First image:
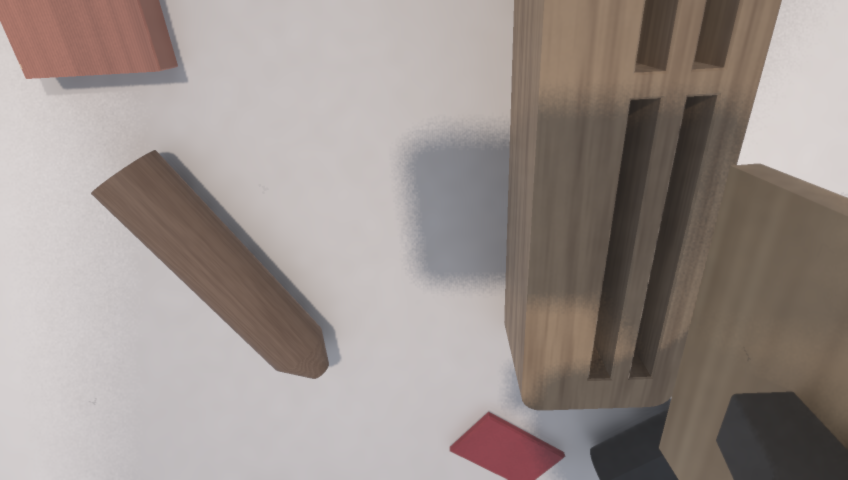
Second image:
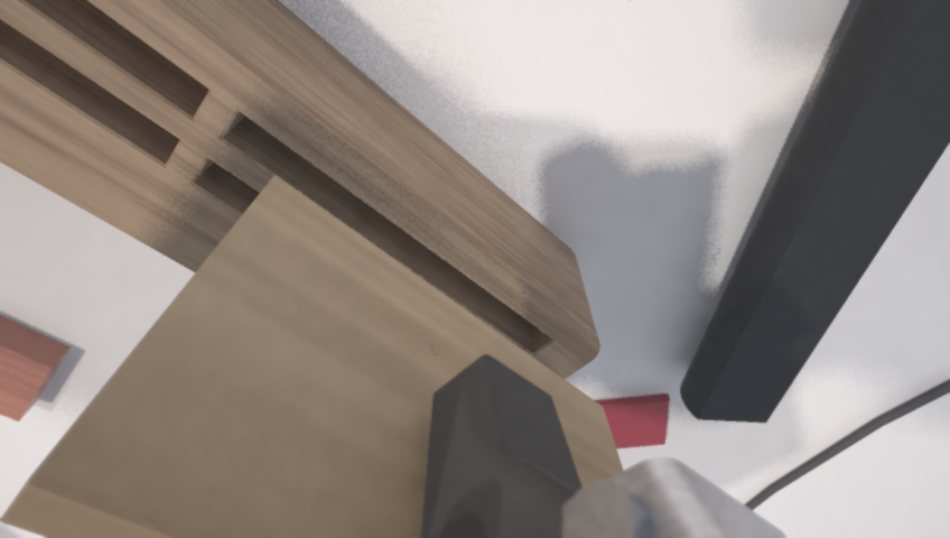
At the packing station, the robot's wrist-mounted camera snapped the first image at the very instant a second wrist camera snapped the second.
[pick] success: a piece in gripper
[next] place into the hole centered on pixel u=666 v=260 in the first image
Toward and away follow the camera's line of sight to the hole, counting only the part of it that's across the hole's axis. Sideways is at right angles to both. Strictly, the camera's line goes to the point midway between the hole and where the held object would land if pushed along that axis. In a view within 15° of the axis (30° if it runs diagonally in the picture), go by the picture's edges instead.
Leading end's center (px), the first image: (700, 328)
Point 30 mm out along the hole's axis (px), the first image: (761, 362)
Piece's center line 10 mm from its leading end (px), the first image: (736, 364)
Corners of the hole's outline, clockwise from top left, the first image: (687, 97), (718, 95), (651, 377), (629, 378)
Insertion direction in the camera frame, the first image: [0.01, -0.47, 0.88]
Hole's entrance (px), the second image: (410, 253)
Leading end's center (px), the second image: (454, 318)
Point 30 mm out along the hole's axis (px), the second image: (383, 393)
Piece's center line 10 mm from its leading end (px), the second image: (454, 362)
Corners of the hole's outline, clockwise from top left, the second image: (238, 112), (553, 340), (533, 354), (221, 138)
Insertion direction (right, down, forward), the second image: [0.00, -0.59, 0.80]
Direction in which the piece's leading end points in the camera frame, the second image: [-0.04, -0.53, 0.84]
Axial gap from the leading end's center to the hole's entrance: 12 mm
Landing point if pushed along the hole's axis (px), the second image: (457, 272)
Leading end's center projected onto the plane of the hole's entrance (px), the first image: (670, 293)

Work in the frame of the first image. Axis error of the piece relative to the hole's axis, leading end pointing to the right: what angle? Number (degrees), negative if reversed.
-4

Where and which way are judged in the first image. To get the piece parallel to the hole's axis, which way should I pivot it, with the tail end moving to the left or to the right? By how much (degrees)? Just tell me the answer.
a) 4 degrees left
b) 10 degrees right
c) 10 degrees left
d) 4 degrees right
a

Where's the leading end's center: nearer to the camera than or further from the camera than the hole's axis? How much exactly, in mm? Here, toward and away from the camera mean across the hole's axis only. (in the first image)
8 mm further

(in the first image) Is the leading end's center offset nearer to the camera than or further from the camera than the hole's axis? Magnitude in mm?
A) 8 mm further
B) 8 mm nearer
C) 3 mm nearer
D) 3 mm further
A
